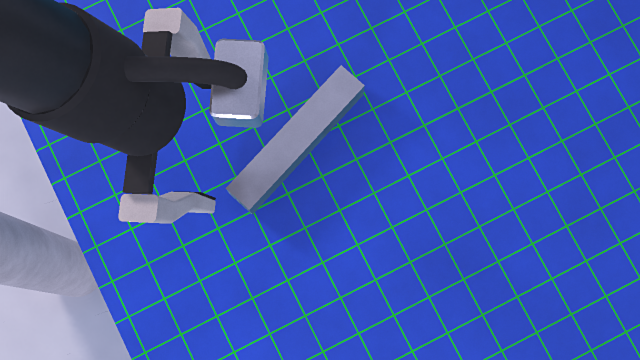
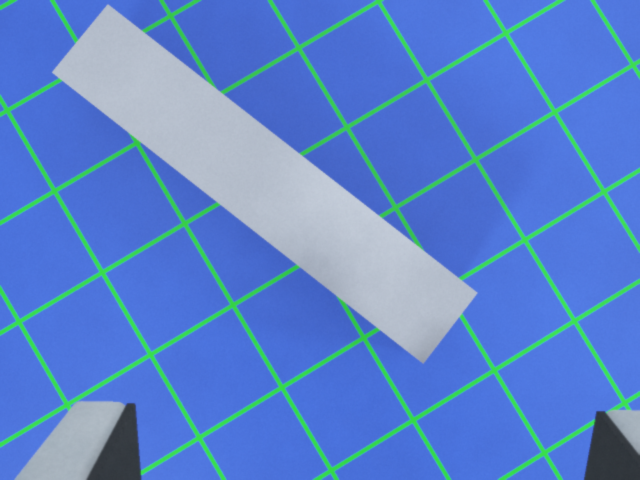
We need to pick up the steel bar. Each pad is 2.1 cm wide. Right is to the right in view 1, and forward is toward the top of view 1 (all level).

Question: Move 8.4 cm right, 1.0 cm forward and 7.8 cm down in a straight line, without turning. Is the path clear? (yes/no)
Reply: no
